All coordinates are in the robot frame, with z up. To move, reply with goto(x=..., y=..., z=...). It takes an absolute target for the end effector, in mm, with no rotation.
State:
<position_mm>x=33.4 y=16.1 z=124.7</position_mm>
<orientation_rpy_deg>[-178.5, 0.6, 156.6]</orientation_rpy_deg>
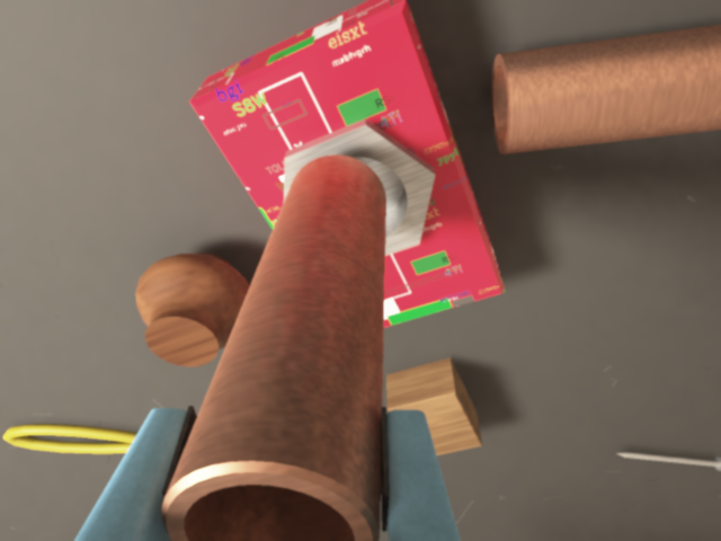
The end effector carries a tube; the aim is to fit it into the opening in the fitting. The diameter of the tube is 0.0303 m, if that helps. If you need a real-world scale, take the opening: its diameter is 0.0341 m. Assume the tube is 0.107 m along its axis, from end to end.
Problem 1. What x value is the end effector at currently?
33.4 mm

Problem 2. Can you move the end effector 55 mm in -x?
goto(x=-21.6, y=16.1, z=124.7)

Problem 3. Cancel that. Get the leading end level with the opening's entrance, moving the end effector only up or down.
goto(x=33.4, y=16.1, z=115.5)
